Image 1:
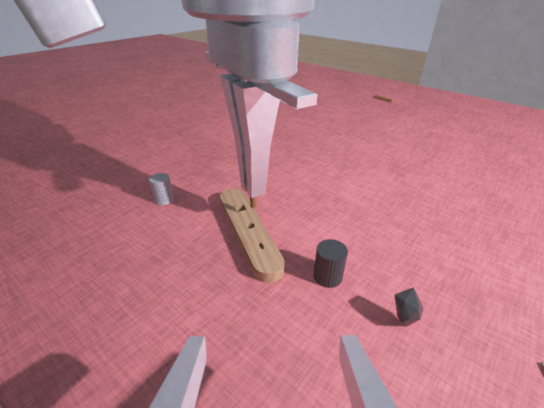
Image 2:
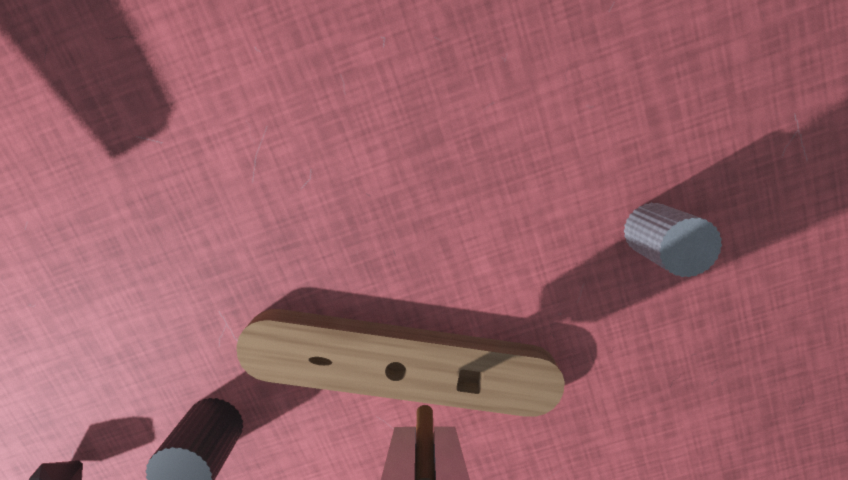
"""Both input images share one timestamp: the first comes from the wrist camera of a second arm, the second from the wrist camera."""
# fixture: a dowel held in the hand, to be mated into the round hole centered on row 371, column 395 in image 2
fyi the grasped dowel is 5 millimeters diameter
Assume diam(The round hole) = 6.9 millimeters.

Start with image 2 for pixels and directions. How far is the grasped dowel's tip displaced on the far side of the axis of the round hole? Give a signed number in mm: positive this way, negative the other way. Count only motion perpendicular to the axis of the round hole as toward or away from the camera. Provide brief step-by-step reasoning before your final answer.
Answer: Image 2: tip at (424, 412), round hole at (395, 371)
Image 1: tip at (253, 206), round hole at (250, 225)
Let g be the gap along the axis, d the offset away from image 2's camera, and s the offset to the right in image 2
s ≈ 9.7 mm
In image 2 it looks 11.0 mm out along the axis: 0.51 g + 0.86 d - 0.05 s = 11.0
In image 1 it looks 15.1 mm out along the axis: 0.77 g + 0.26 d + 0.58 s = 15.1
Solving: g = 9.7 mm, d = 7.6 mm
Final answer: 7.6
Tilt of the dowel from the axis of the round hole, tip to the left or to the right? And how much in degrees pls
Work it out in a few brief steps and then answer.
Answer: Tip at (424, 412)
20 mm back along its center line: (425, 457)
If it were straight, that would be at (425, 457)
The difference has a component of 0.0 px to the left
At about 3.79 px/mm, that's 0.0 / 3.79 = 0.0 mm
Its tail end leans asin(0.0 / 20) = 0° that way
Final answer: 0 degrees
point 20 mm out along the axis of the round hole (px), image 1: (249, 204)
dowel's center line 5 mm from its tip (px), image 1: (253, 200)
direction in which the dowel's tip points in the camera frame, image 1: [-0.01, 0.81, 0.59]
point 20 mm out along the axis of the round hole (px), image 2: (391, 409)
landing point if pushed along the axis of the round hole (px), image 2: (424, 393)
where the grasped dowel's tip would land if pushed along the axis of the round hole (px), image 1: (253, 215)
